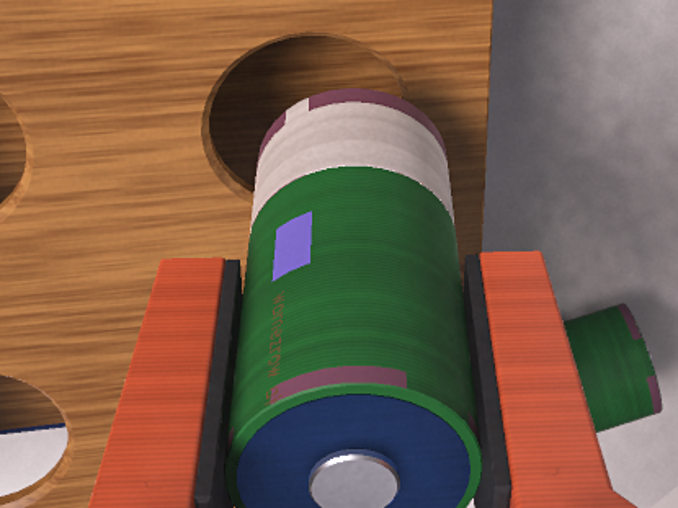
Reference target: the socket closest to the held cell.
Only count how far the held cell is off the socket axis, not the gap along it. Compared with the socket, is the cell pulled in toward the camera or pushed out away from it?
Pushed out

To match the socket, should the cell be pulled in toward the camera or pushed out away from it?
Pulled in

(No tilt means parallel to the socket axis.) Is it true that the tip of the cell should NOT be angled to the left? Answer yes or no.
no

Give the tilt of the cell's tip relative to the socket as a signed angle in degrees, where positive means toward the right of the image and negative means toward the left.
+7.3°

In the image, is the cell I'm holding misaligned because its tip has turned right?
Yes

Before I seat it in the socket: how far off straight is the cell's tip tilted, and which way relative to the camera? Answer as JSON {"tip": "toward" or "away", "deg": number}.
{"tip": "toward", "deg": 3.6}

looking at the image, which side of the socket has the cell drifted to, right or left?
right
